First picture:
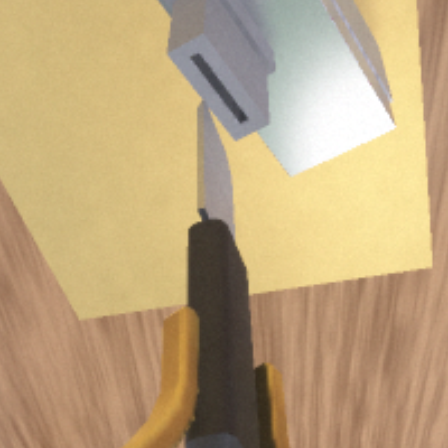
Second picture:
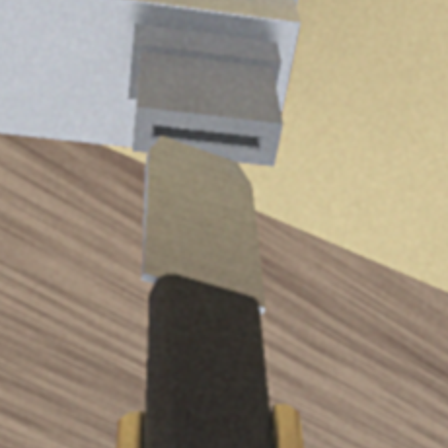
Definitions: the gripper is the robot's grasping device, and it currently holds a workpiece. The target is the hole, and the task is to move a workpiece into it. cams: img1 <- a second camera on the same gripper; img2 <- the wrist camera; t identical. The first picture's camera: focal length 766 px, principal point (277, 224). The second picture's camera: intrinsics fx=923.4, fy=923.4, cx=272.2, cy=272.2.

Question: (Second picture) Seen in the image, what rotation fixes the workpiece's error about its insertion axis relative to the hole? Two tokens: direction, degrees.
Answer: anticlockwise 15
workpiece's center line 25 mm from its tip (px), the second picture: (201, 218)
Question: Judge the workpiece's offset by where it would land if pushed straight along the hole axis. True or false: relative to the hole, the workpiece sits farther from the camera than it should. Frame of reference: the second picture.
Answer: False
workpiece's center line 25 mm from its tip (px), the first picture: (216, 184)
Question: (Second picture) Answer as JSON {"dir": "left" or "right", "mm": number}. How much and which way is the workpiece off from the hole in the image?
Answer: {"dir": "left", "mm": 2.0}
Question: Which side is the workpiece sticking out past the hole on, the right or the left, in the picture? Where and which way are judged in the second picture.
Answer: left
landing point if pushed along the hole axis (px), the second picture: (198, 124)
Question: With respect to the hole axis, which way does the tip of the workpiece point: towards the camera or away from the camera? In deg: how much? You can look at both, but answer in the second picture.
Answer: 3° towards
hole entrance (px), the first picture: (220, 90)
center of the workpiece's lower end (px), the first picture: (214, 127)
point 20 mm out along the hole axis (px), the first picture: (219, 132)
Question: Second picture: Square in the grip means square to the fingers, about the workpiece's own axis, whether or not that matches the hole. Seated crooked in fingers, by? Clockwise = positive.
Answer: +24°
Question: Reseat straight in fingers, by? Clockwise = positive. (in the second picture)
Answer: -24°
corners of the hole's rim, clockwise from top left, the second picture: (154, 126), (261, 138), (259, 148), (153, 137)
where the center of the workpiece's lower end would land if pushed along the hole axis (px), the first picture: (215, 102)
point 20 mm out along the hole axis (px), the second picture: (210, 183)
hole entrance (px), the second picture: (207, 137)
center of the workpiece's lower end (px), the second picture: (199, 150)
